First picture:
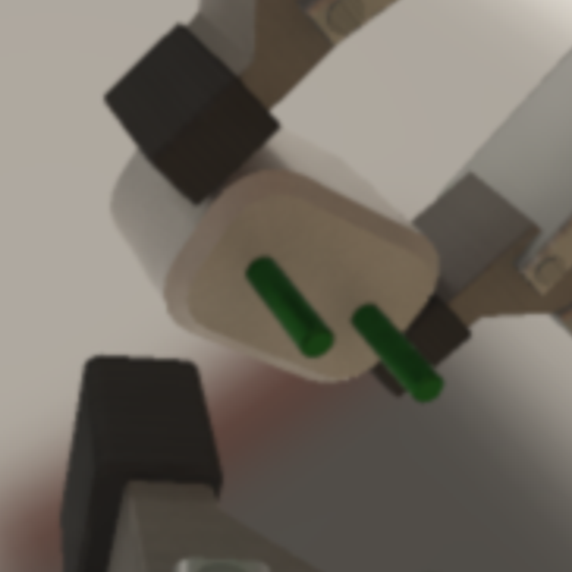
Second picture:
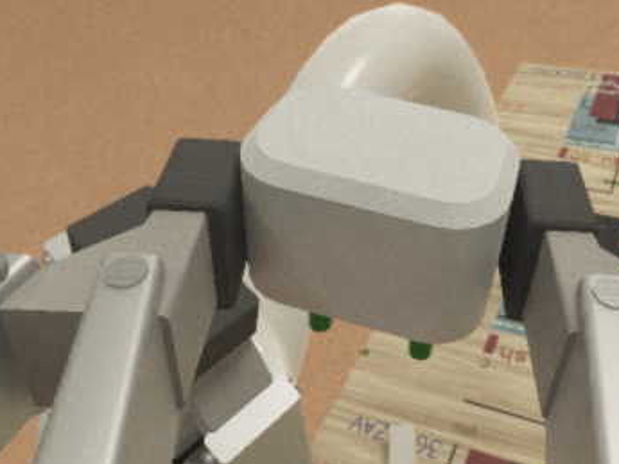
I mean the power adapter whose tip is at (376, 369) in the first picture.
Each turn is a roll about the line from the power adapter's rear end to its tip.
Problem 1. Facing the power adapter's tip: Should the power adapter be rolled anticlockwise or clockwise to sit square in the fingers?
clockwise

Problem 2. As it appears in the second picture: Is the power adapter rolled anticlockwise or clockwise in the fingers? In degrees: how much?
clockwise, 16 degrees

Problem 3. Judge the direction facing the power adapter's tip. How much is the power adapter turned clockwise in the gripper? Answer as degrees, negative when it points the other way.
-16

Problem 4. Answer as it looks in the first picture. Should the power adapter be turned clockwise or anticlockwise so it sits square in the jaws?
clockwise
